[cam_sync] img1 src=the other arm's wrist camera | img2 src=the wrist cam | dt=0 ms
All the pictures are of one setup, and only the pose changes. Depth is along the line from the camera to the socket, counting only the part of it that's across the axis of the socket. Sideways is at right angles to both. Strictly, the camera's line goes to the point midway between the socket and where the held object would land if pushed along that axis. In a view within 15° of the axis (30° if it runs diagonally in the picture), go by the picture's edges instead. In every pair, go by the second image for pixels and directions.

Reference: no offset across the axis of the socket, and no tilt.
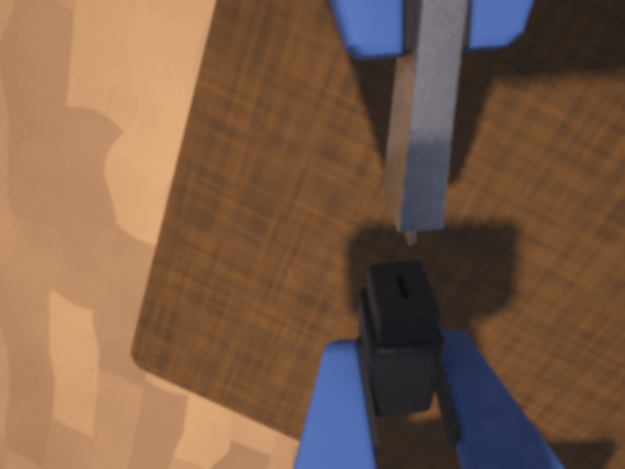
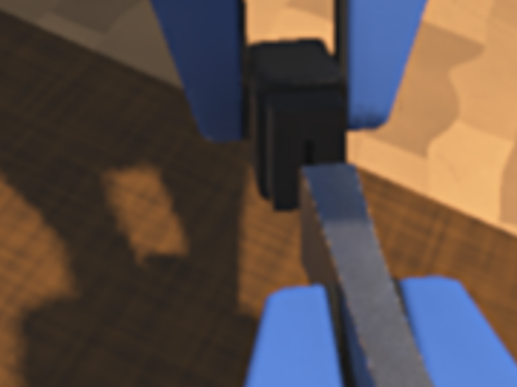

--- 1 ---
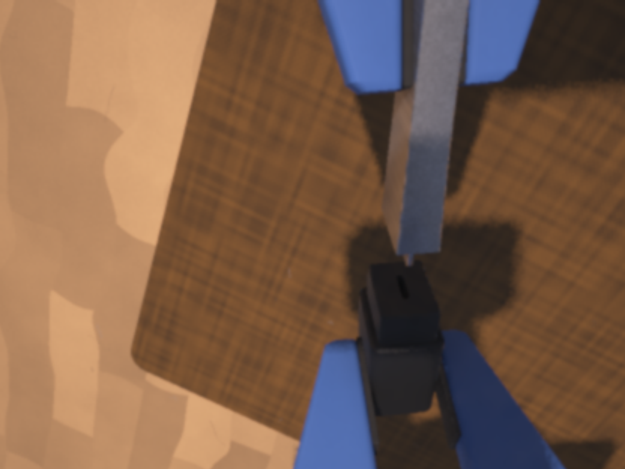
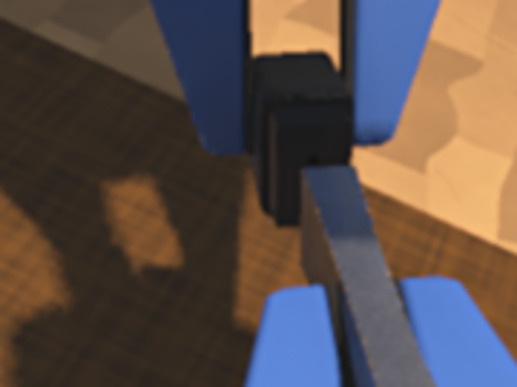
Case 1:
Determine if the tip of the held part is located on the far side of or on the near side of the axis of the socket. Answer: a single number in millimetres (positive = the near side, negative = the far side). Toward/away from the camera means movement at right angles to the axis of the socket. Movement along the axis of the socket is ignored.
+0.1
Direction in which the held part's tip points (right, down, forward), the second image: [-0.04, -0.55, 0.83]

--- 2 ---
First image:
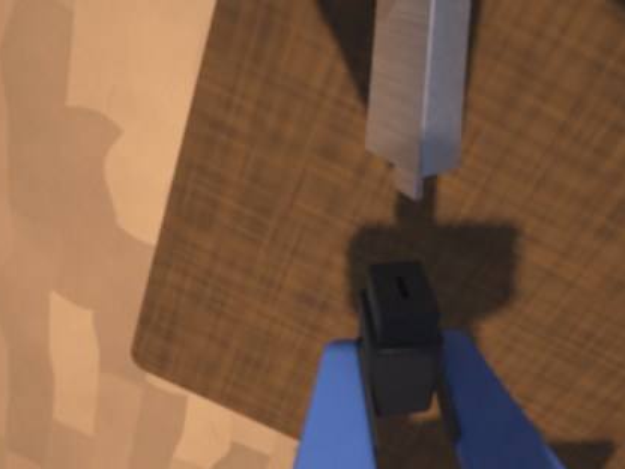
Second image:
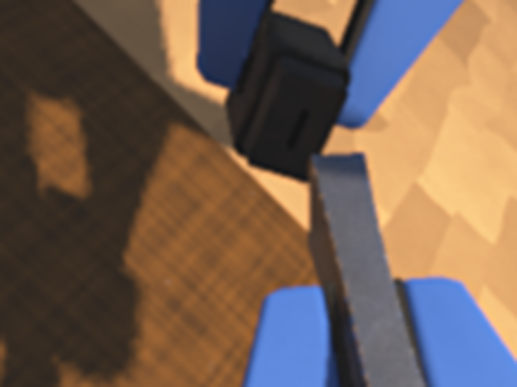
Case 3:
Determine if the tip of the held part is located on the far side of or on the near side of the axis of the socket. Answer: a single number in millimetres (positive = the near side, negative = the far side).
+0.2
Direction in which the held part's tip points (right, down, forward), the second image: [-0.01, -0.63, 0.78]
